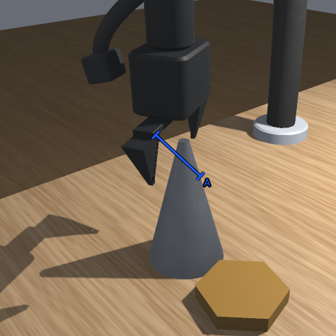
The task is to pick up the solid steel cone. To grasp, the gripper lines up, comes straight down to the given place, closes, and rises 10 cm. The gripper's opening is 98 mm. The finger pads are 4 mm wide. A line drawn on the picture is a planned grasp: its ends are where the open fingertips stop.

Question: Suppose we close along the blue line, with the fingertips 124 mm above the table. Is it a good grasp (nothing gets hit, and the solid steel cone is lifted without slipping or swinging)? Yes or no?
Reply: No
